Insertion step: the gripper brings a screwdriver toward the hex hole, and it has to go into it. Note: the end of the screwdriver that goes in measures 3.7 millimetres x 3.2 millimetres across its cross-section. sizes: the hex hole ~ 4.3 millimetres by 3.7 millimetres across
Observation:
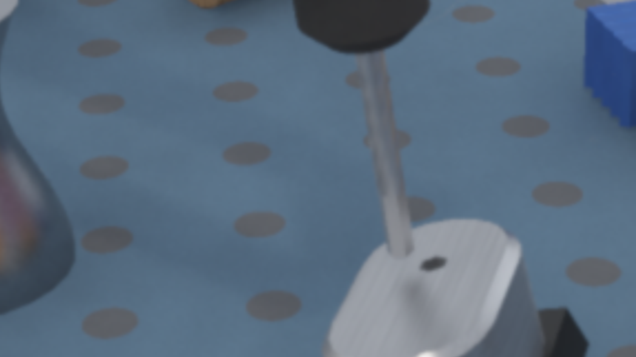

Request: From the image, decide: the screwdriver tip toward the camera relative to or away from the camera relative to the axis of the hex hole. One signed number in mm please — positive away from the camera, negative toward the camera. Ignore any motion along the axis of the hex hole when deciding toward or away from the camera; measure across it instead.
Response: 0.8
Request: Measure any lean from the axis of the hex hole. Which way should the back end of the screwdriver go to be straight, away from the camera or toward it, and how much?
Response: Away from the camera, 6 degrees.
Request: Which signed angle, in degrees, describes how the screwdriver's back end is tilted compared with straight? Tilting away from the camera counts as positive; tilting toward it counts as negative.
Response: -6°
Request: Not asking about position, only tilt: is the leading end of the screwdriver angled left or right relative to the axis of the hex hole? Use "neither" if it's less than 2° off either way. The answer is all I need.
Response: left
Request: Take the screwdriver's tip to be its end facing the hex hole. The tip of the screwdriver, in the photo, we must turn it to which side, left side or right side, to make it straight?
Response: right
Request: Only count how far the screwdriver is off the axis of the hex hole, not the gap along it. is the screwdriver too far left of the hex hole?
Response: yes
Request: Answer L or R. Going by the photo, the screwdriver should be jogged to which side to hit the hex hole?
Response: R
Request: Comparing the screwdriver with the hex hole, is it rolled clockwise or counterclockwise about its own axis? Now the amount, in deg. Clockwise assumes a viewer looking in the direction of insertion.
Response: Can't tell exactly from this view: probably between 35° clockwise and 2° counterclockwise. A closer look or another angle would help.
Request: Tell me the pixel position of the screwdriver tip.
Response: (401, 252)
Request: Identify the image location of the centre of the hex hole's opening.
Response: (433, 263)
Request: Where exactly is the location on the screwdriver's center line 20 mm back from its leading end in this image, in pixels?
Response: (380, 122)
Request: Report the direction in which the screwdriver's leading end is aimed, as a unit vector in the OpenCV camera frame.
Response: [0.14, 0.82, 0.56]
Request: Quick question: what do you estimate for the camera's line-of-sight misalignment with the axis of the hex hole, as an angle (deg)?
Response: 62°
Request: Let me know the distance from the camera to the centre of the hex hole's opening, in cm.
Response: 24.7 cm
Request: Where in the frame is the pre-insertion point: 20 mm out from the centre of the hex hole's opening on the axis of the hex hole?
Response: (396, 132)
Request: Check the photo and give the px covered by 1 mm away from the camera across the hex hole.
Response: 3.4
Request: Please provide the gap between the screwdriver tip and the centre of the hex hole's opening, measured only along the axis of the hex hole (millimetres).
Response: 2.6 mm
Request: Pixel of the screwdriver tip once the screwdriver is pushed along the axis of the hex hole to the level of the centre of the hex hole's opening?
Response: (405, 268)
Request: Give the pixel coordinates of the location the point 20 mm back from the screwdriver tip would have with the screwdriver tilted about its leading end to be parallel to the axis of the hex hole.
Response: (363, 119)
